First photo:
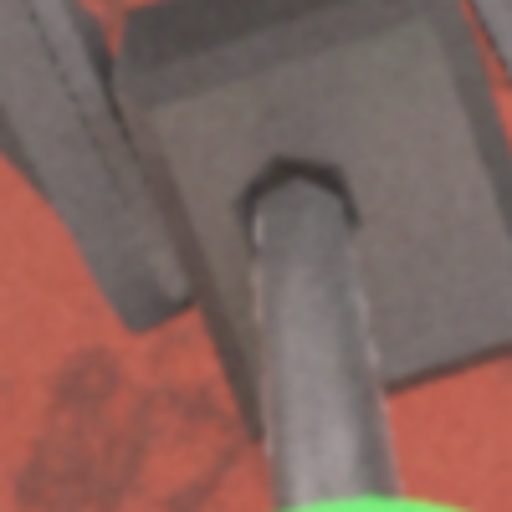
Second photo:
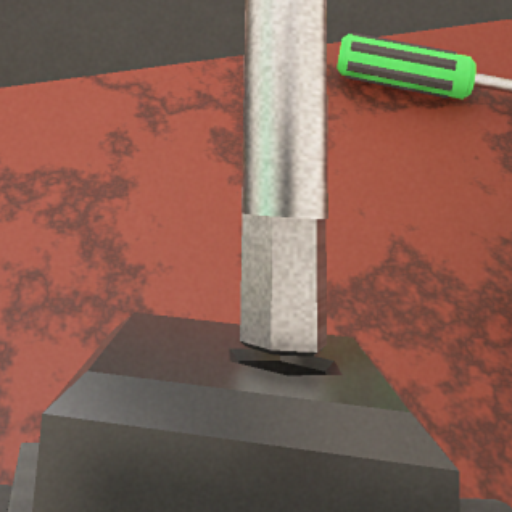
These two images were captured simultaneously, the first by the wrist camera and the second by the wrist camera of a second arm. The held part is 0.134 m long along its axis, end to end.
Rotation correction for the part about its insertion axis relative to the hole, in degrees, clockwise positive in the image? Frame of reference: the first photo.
-19

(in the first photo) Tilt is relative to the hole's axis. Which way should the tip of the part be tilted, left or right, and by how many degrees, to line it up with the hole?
Right, 2 degrees
